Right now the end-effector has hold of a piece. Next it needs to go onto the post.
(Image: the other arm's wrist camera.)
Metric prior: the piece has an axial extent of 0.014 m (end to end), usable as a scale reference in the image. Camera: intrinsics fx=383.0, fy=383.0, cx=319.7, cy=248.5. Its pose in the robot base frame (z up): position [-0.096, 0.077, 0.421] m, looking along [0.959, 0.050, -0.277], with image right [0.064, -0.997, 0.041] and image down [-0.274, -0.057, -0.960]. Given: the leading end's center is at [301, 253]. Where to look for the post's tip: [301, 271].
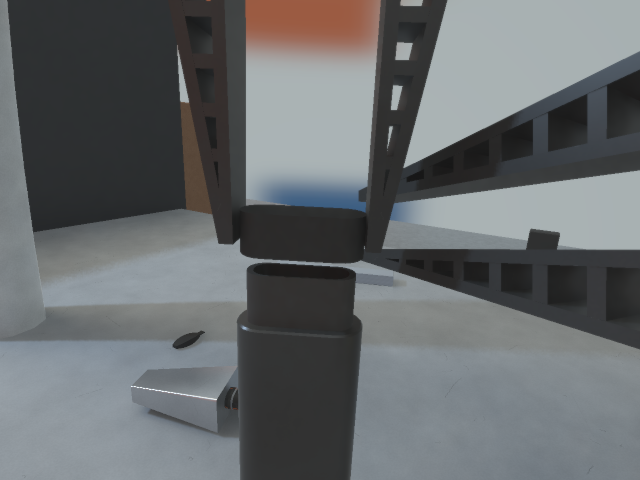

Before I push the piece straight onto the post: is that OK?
Yes. It's lined up and straight, so push it straight on.
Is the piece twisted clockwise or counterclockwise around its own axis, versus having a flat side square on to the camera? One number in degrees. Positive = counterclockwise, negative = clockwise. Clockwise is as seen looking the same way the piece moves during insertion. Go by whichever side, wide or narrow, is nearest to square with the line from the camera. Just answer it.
-6
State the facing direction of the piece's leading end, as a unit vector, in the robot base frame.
[0.00, 0.00, -1.00]
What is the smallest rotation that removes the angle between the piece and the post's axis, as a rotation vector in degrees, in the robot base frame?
[0, 0, 0]
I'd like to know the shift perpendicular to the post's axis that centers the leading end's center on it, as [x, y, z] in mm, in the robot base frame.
[0.0, 0.0, 0.0]
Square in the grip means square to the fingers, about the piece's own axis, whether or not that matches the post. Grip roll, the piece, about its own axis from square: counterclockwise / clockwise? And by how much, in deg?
0°
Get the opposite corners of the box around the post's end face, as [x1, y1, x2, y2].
[246, 262, 355, 280]
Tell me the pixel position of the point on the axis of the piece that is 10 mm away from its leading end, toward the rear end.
[302, 222]
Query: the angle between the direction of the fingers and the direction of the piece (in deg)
0
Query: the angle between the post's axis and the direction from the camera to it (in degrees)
71
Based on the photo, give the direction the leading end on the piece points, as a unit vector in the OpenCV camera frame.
[-0.04, 0.96, 0.28]
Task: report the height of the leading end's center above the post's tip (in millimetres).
6
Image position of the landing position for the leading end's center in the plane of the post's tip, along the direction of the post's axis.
[301, 271]
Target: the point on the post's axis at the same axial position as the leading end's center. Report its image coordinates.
[301, 253]
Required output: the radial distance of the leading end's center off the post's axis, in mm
0
